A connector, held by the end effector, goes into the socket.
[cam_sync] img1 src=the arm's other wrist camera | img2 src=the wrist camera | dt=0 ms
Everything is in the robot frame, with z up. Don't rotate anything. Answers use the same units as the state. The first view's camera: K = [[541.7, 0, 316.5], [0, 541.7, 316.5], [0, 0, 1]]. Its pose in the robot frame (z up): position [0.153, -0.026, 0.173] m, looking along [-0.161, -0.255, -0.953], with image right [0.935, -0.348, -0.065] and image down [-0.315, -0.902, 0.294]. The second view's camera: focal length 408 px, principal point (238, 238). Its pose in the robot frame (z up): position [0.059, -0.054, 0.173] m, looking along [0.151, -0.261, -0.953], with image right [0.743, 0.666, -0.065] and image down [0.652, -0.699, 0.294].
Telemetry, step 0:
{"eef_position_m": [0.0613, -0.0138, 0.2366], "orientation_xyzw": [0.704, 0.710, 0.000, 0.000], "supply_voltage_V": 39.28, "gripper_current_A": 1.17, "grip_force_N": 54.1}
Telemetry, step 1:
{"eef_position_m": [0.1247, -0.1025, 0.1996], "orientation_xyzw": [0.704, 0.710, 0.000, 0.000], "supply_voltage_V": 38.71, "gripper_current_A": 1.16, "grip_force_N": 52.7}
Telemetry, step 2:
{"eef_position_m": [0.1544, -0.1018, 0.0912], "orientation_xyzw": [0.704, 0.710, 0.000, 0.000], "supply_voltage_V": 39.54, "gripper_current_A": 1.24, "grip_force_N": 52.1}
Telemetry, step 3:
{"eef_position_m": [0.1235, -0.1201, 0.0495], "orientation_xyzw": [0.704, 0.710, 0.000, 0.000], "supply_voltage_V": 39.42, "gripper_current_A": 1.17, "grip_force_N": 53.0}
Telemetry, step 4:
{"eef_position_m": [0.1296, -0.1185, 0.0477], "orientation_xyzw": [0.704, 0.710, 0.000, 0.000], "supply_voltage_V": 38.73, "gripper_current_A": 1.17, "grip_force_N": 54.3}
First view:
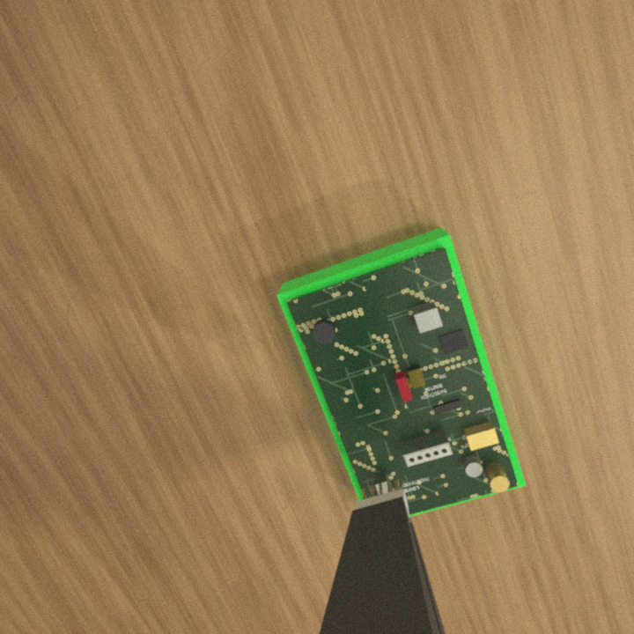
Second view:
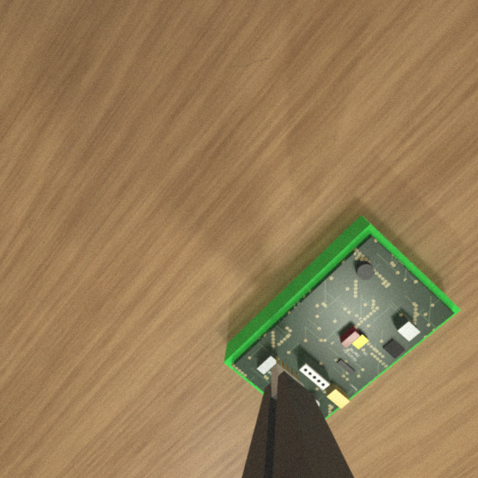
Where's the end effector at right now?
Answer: [0.1296, -0.1185, 0.0477]

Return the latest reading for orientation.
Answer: [0.704, 0.710, 0.000, 0.000]

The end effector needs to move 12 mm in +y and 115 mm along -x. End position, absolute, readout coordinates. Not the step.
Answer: [0.0146, -0.1065, 0.0477]

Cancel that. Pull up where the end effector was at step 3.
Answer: [0.1235, -0.1201, 0.0495]

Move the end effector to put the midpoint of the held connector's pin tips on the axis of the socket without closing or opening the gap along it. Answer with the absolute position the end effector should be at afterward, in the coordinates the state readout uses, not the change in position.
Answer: [0.1452, -0.1179, 0.0477]
